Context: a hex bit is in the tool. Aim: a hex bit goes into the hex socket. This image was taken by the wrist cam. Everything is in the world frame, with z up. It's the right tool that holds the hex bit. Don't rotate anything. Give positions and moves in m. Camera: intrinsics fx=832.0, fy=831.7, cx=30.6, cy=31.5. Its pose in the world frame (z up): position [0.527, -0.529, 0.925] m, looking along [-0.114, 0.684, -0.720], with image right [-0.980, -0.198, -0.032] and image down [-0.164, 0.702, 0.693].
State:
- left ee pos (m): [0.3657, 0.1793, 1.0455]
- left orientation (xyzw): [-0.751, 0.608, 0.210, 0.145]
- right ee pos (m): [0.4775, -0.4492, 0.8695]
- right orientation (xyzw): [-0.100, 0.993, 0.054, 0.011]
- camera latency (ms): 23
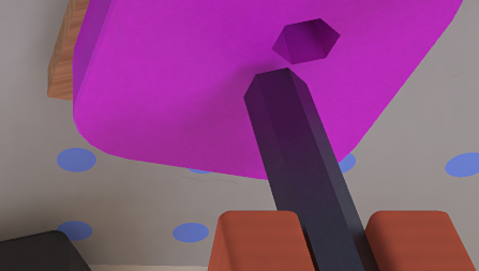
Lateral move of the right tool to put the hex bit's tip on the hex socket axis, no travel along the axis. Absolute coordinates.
[0.4751, -0.4562, 0.8695]
